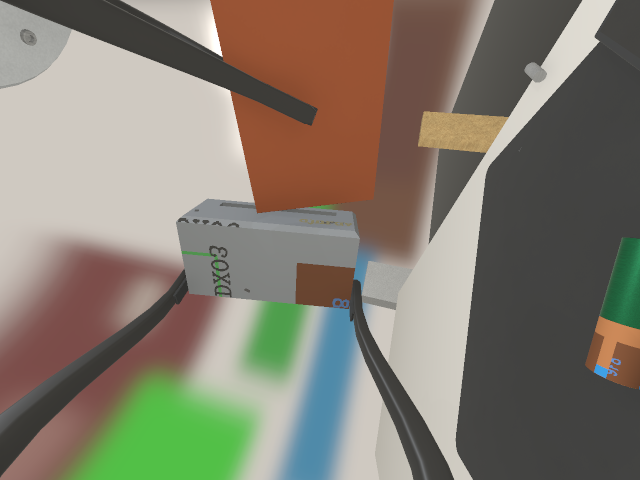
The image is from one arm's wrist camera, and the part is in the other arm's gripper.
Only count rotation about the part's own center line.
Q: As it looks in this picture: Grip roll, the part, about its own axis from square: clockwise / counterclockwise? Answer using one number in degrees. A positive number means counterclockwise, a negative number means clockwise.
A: 13
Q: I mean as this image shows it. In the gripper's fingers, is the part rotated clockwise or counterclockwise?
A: counterclockwise
